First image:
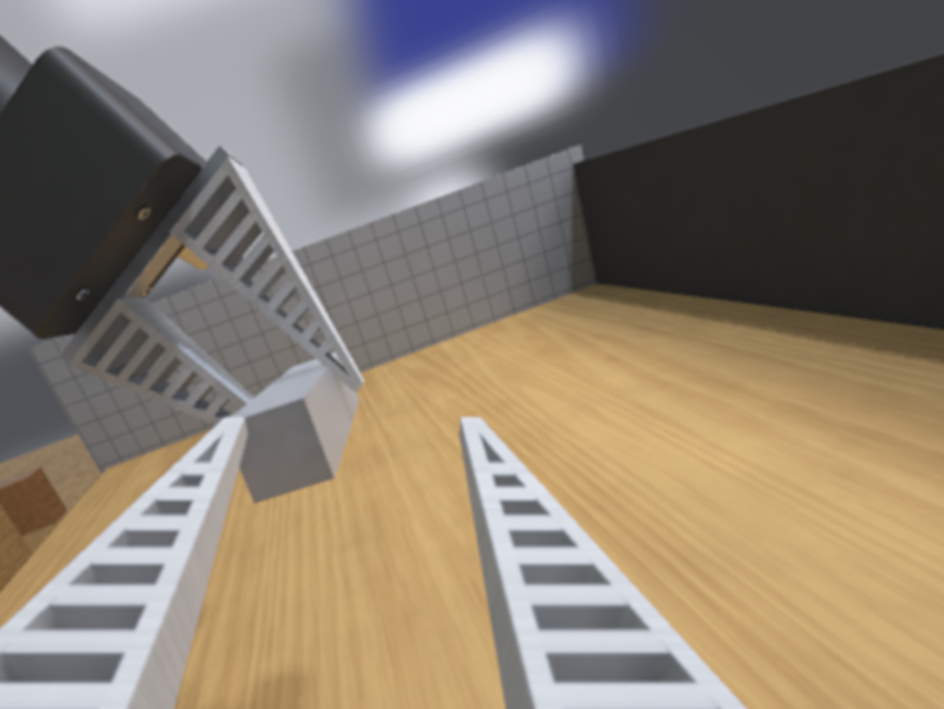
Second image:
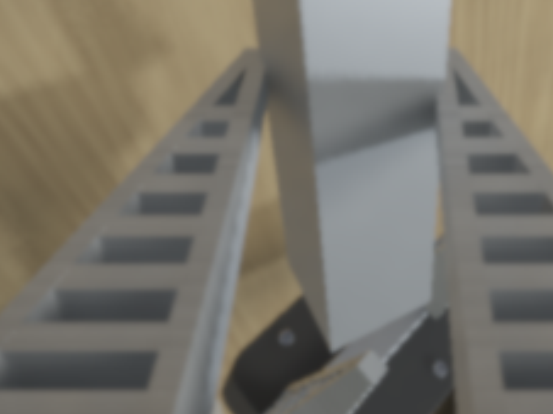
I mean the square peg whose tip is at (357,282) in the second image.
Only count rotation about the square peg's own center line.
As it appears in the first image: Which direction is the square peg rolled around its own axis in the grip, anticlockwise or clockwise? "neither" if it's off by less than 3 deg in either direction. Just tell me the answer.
Clockwise

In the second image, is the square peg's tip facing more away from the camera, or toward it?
Away

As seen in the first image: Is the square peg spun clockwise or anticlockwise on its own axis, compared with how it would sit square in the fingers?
Clockwise
